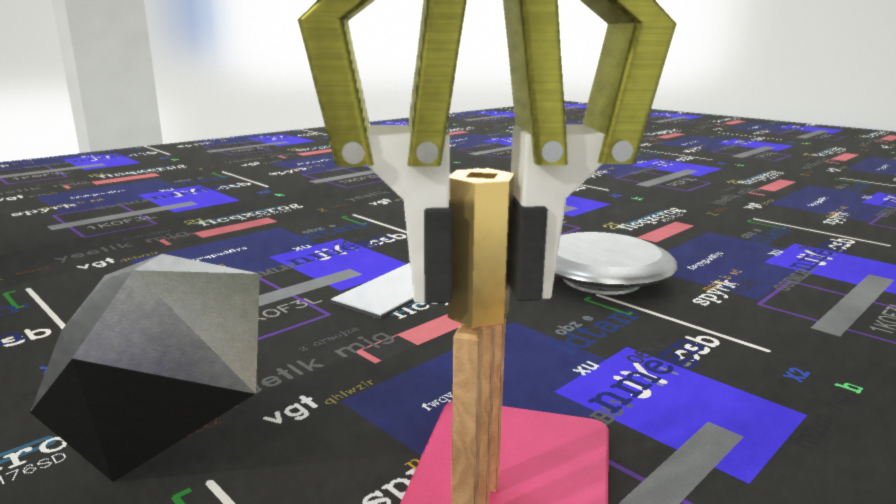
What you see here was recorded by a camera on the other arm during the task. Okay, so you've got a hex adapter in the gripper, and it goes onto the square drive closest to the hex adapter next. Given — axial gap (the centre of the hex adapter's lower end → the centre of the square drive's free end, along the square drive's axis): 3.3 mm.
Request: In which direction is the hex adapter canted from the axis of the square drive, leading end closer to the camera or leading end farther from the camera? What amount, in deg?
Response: 0.0 degrees

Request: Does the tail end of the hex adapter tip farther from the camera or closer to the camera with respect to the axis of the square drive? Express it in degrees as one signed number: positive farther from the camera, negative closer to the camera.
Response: 0.0

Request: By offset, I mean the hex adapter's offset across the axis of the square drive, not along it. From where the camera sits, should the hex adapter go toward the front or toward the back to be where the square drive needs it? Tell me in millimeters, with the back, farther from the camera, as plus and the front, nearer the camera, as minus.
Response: -1.5 mm

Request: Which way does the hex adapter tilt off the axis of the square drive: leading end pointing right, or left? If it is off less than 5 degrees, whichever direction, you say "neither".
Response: neither
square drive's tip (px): x=468, y=329
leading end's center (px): x=478, y=315
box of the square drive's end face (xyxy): [455, 324, 481, 335]
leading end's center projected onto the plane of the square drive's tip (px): x=478, y=327
